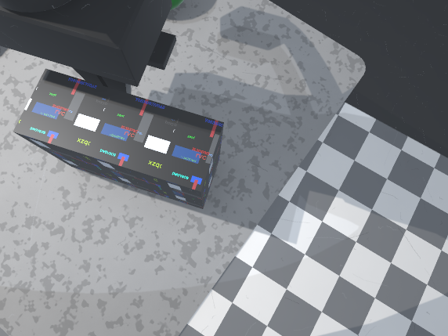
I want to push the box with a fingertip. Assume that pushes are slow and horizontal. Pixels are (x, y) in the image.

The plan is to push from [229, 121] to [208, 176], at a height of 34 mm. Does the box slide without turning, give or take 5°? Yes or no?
No
